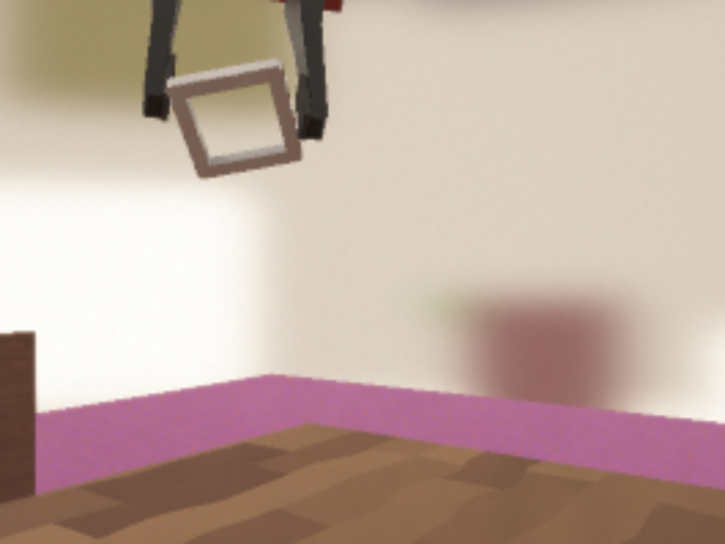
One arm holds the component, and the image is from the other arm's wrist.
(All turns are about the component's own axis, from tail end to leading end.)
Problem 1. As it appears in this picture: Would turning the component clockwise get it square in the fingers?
Yes
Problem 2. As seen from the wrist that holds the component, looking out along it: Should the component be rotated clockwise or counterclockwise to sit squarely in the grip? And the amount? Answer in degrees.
Counterclockwise, 22°
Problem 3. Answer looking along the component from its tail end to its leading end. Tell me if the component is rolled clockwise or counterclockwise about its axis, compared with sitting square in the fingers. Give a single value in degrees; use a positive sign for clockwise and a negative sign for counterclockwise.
22
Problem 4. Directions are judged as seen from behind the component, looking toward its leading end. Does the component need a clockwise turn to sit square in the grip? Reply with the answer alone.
No
